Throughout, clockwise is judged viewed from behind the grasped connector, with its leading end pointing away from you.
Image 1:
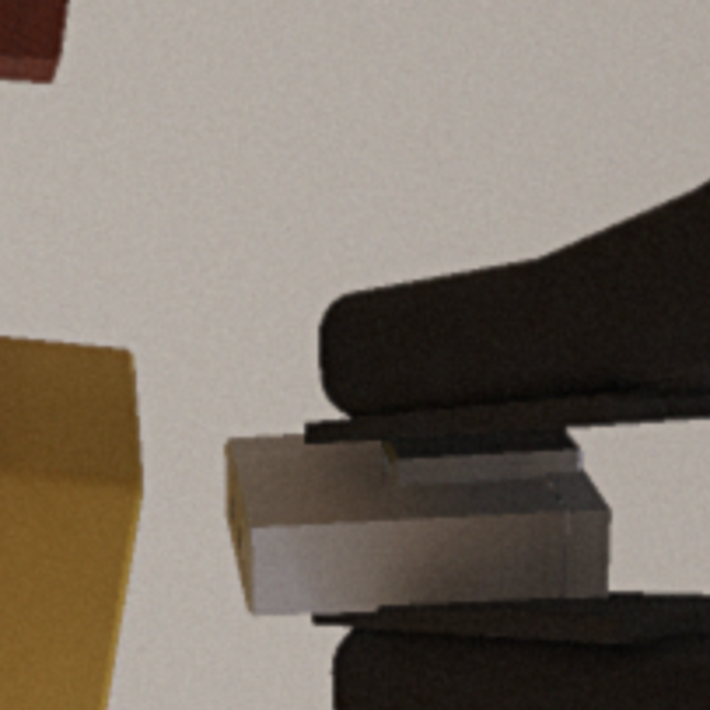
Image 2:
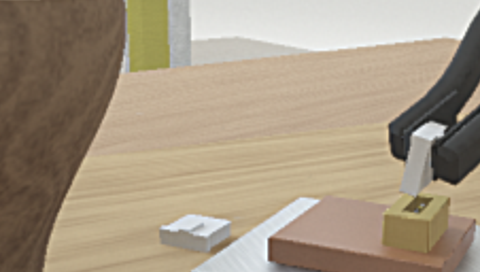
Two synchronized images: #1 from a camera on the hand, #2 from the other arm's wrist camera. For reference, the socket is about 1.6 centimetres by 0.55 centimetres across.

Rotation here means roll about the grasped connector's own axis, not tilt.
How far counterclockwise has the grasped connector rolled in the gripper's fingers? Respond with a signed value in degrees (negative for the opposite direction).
19
